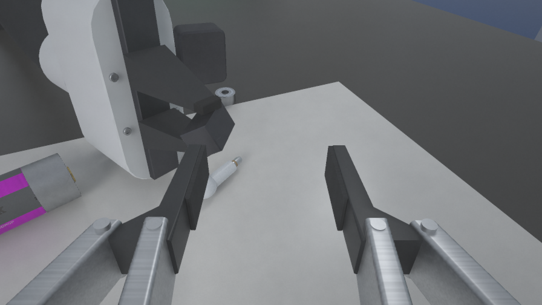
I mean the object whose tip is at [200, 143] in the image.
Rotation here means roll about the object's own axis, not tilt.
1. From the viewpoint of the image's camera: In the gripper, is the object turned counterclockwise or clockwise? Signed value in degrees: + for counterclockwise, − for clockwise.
29
